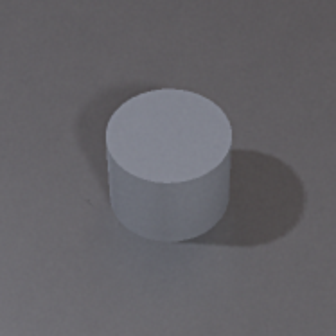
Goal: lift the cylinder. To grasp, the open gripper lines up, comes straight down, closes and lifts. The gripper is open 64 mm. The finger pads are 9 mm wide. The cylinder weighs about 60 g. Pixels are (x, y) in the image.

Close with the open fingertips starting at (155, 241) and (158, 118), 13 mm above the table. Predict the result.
It's held firmly, and lifts cleanly.
